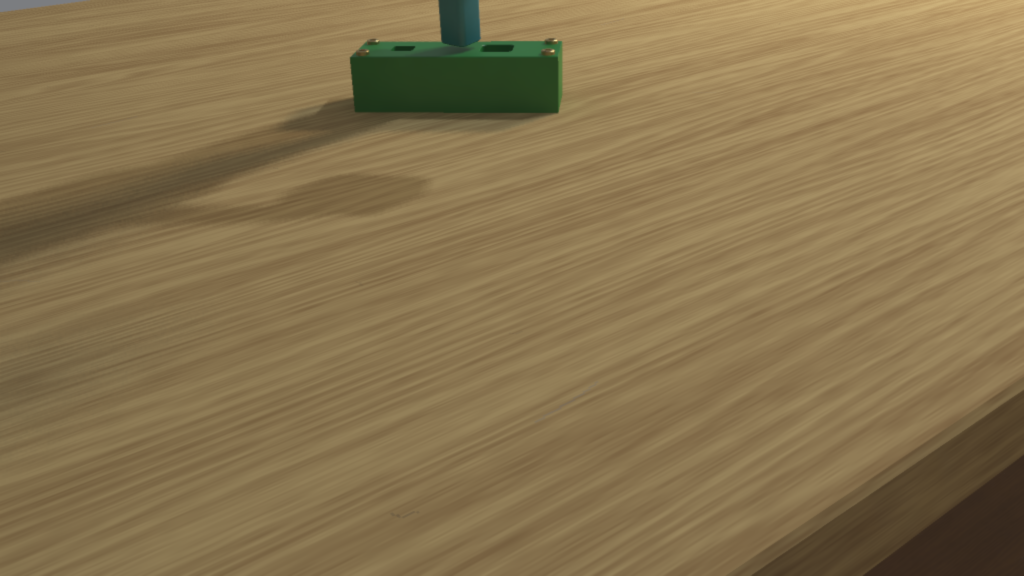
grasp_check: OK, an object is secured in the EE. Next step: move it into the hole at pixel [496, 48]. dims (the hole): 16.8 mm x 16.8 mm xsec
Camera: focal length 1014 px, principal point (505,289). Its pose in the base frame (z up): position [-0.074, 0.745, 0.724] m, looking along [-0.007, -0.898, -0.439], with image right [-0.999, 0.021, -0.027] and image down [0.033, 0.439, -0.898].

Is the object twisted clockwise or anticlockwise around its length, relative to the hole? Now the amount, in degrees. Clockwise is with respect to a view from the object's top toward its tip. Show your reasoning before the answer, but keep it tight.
Across its tip, its midline runs from (450,39) to (472,43)
Matched to the hole, that would run from (446,41) to (475,41)
So it's rolled about 31° clockwise
Answer: 31° clockwise
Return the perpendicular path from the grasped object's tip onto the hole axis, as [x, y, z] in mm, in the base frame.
[-18.3, 2.3, 0.0]
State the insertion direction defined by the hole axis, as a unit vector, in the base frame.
[0.00, 0.00, -1.00]
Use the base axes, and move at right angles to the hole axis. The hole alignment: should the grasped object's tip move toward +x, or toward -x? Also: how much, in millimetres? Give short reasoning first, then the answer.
Move to the right ≈ 18.3 mm, along [-1.00, -0.01, 0.00]
Move away from the viewer ≈ -2.5 mm, along [0.01, -1.00, 0.00]
x: 18.3 × -1.0 + -2.5 × 0.01 = -18.3 mm
Answer: 18.3 mm -x
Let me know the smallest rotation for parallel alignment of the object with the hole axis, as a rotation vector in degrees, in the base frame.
[5, -1, 0]
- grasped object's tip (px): (461,41)
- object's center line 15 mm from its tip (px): (459,12)
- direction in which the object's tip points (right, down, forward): [0.04, 0.85, 0.52]
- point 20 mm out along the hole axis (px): (495,8)
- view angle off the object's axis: 73°
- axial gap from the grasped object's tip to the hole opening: 3.6 mm
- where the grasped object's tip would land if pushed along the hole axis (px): (461,48)
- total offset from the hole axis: 18.5 mm
